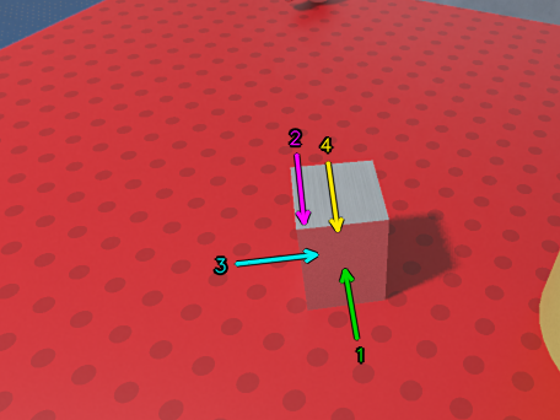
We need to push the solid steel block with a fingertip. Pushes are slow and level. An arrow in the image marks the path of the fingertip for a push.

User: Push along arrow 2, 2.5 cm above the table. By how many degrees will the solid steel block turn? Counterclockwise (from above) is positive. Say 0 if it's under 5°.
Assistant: 29
